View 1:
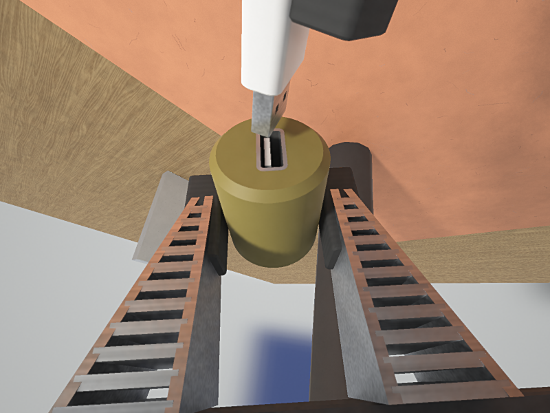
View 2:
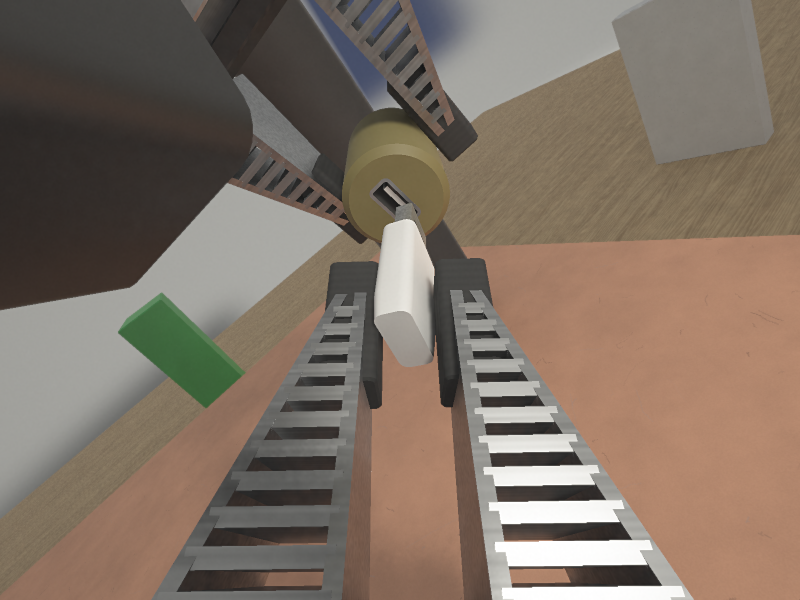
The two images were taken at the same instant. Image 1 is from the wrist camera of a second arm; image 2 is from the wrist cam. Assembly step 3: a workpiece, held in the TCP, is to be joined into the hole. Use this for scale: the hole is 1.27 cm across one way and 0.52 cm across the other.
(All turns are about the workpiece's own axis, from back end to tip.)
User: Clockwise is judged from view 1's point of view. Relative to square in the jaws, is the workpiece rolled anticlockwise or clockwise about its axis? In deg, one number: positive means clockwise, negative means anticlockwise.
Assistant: -18.9
